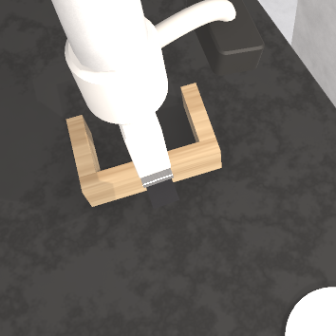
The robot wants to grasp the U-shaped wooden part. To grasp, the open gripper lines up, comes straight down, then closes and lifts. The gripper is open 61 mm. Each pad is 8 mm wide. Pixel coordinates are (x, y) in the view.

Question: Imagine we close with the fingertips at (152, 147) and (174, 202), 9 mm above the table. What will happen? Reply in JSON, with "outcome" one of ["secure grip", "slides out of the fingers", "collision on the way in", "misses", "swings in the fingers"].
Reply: {"outcome": "secure grip"}
